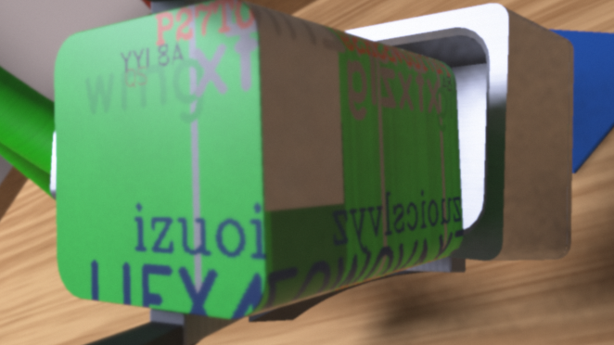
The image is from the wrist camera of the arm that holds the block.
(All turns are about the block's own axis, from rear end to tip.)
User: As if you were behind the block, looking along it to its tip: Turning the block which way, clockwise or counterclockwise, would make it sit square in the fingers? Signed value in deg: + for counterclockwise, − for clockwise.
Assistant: -2.2
